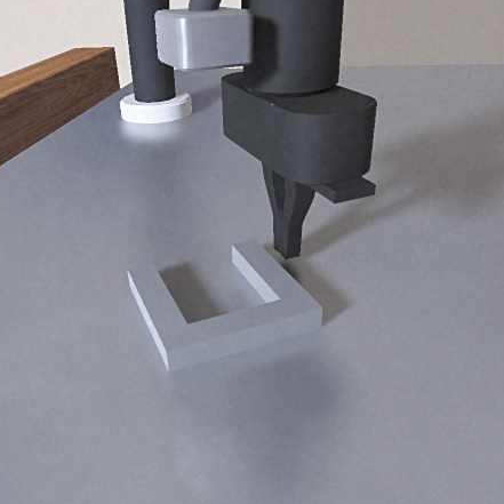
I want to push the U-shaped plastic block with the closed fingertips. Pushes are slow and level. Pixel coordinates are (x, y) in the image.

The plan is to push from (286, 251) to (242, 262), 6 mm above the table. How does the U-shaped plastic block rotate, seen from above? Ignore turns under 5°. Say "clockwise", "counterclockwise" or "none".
counterclockwise
